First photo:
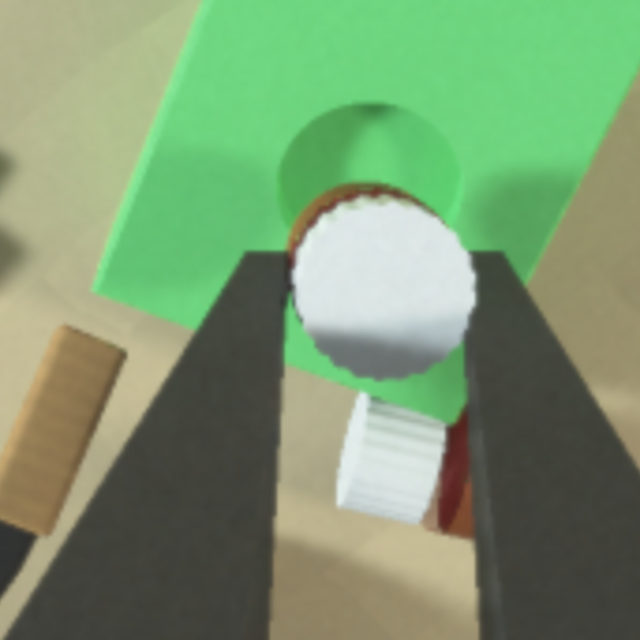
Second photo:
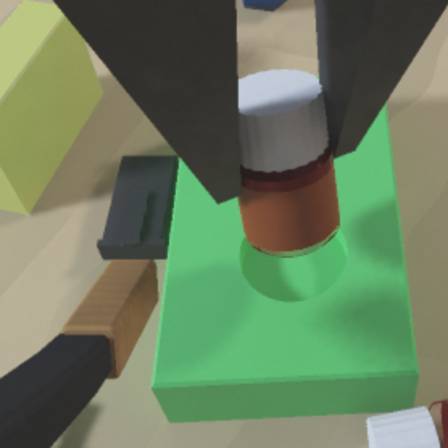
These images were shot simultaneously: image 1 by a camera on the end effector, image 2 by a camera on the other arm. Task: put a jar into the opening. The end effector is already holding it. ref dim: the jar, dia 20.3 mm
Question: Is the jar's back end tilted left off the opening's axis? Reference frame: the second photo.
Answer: yes
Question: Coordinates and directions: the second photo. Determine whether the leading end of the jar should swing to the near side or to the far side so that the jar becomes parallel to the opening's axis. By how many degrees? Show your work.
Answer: If it were straight, the jar would be seen about 32° from end-on
It's seen about 53° from end-on
Its back end leans 53 - 32 = 21° to the far side, so its leading end points to the near side
Answer: far side, 21°
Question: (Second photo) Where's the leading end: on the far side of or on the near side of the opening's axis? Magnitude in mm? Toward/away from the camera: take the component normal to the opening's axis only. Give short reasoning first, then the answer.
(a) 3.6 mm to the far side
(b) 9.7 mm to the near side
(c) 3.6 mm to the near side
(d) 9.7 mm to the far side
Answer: The second photo: leading end at (293, 232), opening at (293, 252)
The first photo: leading end at (364, 260), opening at (369, 189)
Let g be the gap along the axis, d the offset away from the second photo's camera, and s the offset to the right in the second photo
s ≈ 0.5 mm
In the second photo it looks 4.1 mm out along the axis: 0.51 g + 0.86 d = 4.1
In the first photo it looks 8.9 mm out along the axis: 0.4 g - 0.87 d + 0.28 s = 8.9
Solving: g = 14.1 mm, d = -3.6 mm
Answer: c
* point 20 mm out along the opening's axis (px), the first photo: (369, 255)
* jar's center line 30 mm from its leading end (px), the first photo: (383, 288)
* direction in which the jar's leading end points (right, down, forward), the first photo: [-0.08, -0.13, 0.99]
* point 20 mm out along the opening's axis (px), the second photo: (287, 202)
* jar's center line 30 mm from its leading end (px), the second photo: (274, 108)
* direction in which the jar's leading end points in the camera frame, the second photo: [0.09, 0.88, 0.46]
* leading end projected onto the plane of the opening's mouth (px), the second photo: (297, 265)
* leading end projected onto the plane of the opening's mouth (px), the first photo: (364, 214)
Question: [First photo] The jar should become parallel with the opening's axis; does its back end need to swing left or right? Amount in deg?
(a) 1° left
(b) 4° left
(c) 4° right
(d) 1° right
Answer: b
